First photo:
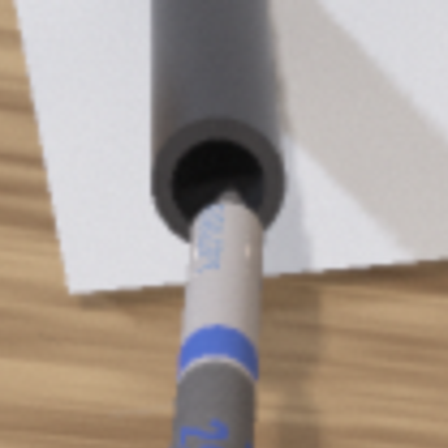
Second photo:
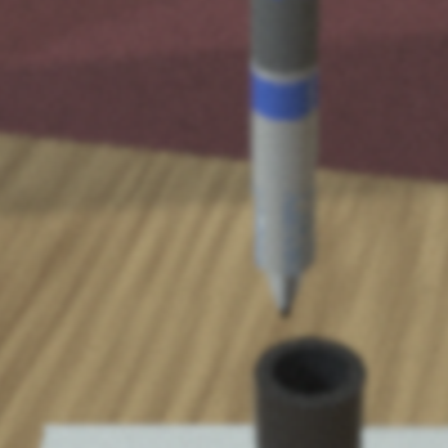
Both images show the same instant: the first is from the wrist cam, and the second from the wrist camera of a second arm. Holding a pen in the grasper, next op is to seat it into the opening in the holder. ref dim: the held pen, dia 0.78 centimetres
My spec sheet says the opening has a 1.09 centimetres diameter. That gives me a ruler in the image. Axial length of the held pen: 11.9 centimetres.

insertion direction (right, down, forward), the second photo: [0.04, 0.76, 0.65]
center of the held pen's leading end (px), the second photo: (285, 317)

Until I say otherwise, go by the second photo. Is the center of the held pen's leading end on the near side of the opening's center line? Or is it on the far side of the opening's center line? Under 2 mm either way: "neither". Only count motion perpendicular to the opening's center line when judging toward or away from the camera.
neither
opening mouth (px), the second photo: (310, 370)
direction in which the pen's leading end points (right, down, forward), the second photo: [0.04, 0.71, 0.70]
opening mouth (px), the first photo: (218, 186)
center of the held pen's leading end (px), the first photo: (231, 189)
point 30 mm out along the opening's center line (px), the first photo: (225, 330)
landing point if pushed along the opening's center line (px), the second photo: (285, 363)

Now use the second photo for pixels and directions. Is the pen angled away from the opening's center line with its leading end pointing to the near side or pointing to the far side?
far side

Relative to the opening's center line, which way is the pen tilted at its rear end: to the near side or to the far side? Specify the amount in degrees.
near side, 4°
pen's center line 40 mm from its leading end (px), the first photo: (216, 398)
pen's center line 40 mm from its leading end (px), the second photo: (285, 55)
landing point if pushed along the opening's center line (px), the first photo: (229, 154)

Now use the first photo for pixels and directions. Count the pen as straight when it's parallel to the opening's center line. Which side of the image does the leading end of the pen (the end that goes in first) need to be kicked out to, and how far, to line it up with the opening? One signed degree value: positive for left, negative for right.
4°

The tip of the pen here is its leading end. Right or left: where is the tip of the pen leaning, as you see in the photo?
right
